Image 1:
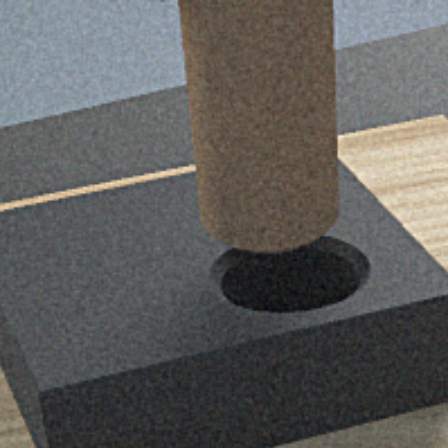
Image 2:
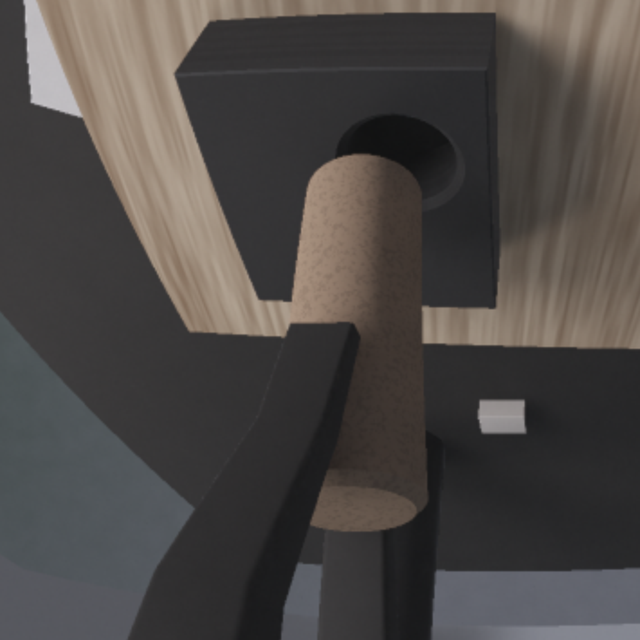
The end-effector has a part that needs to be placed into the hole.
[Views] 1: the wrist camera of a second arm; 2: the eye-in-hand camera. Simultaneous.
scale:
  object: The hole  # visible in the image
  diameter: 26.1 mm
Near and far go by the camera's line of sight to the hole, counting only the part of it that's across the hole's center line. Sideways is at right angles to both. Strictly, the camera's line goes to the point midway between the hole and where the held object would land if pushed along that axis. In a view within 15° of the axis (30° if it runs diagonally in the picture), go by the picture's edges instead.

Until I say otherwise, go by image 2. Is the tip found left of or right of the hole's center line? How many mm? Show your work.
Tip at (364, 191), hole at (399, 166)
Gap along the axis ≈ 7.7 mm
Pushed straight in, it lands at (371, 168)
Its miss has a component of 27.2 px left
Scale that way ≈ 4.33 px/mm
Offset = 27.2 / 4.33 = 6.3 mm
Answer: left, 6.3 mm

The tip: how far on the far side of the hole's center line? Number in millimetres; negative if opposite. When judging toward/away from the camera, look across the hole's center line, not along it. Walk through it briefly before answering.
Image 2: tip at (364, 191), hole at (399, 166)
Image 1: tip at (270, 219), hole at (289, 271)
Let g be the gap along the axis, d the offset away from image 2's camera, and s the offset to the right in image 2
s ≈ -6.3 mm
In image 2 it looks 7.2 mm out along the axis: 0.68 g + 0.73 d + 0.02 s = 7.2
In image 1 it looks -2.9 mm across the axis (right is positive): -1.0 d + 0.01 s = -2.9
Solving: g = 7.7 mm, d = 2.8 mm
Answer: 2.8

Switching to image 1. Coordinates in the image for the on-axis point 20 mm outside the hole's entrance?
(282, 171)

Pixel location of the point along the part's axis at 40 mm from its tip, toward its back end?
(256, 16)

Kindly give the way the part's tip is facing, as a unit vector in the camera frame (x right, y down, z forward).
[0.02, 0.69, 0.72]

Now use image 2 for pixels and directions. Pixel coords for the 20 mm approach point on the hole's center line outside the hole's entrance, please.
(385, 229)

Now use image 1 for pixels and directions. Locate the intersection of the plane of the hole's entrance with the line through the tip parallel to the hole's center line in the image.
(273, 256)
